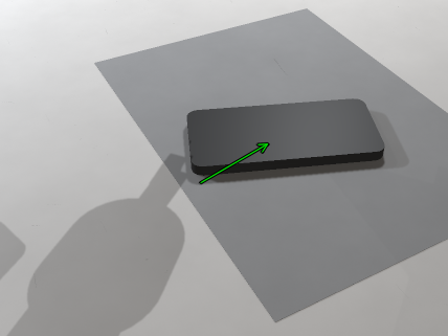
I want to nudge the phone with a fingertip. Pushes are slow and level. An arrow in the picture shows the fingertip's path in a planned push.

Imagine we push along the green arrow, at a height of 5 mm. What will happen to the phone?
It slides, and turns clockwise by about 20° (seen from above).
